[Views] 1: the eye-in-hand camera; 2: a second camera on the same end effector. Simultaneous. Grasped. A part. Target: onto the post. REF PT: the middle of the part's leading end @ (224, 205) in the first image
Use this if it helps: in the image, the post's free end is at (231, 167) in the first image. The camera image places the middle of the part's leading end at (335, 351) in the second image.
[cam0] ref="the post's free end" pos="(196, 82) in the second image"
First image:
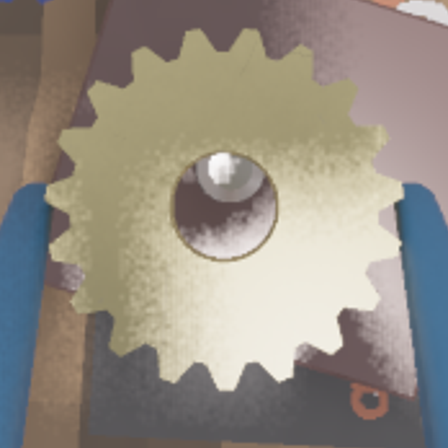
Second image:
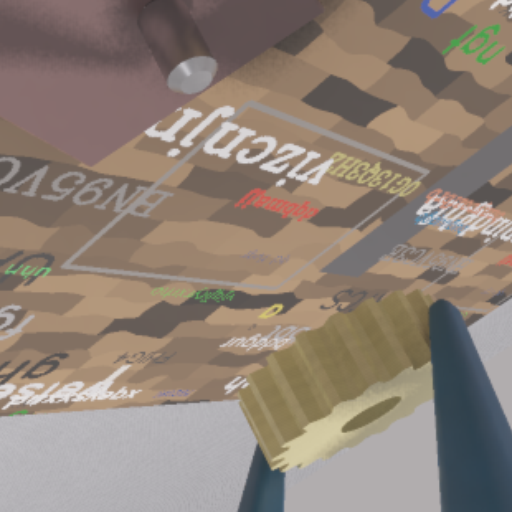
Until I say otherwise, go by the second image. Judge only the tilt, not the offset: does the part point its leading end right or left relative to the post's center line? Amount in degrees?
2 degrees left

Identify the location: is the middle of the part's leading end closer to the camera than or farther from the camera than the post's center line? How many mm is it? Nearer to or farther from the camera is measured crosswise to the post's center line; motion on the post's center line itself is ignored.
6.0 mm closer

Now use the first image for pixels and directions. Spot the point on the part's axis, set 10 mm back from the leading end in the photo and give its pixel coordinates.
(224, 206)

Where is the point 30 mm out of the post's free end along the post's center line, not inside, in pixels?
(238, 164)

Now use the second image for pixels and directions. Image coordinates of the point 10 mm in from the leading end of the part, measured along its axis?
(363, 401)

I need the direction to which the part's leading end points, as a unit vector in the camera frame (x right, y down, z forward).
[-0.47, -0.82, 0.33]

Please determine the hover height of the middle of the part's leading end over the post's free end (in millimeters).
63.8

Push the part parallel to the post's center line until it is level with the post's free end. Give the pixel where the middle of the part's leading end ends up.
(188, 66)

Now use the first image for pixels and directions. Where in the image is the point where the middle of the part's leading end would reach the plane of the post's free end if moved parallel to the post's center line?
(211, 201)
